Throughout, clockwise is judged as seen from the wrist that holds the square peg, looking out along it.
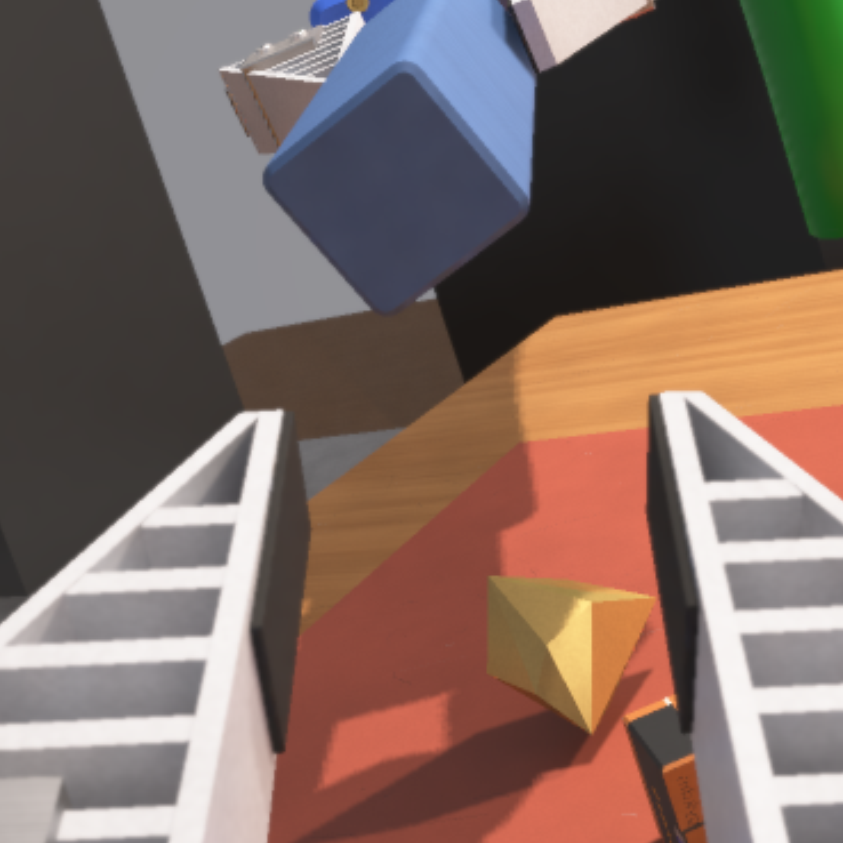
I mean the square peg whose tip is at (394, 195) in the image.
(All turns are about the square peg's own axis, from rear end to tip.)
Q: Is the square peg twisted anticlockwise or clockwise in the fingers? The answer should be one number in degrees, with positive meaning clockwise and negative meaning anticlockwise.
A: 16

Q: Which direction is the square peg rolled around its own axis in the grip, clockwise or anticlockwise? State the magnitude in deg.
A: 16 degrees clockwise
